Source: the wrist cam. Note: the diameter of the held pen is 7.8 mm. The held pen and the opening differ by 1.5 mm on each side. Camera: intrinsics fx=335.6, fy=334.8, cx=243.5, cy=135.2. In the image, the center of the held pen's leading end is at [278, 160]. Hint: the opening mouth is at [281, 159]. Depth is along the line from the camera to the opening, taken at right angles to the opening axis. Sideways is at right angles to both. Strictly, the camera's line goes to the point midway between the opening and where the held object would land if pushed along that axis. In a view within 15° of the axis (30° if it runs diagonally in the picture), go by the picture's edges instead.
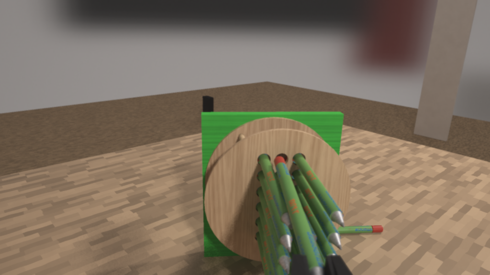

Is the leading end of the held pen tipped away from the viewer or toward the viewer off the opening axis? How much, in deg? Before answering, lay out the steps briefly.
If it were straight, the held pen would be seen about 25° from end-on
It's seen about 23° from end-on
Its rear end leans 25 - 23 = 2° toward the viewer, so its leading end points away from the viewer
Answer: 2° away
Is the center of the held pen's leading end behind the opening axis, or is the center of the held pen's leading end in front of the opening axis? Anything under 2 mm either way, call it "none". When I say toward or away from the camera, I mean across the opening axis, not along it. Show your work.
Leading end at [278, 160], opening at [281, 159]
Gap along the axis ≈ 18.0 mm
Pushed straight in, it lands at [274, 152]
Its miss has a component of 9.9 px toward the viewer
Scale that way ≈ 1.16 px/mm
Offset = 9.9 / 1.16 = 8.5 mm
Answer: in front
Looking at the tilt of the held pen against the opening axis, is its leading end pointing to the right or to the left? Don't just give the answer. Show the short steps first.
Leading end at [278, 160]
50 mm back along its center line: [289, 191]
If it were straight, that would be at [295, 192]
The difference has a component of 4.8 px to the left
At about 1.68 px/mm, that's 4.8 / 1.68 = 2.9 mm
Its rear end leans asin(2.9 / 50) = 3° that way, so its leading end points to the right
Answer: right
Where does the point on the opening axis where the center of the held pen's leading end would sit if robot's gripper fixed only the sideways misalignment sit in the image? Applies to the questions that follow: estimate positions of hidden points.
[286, 168]
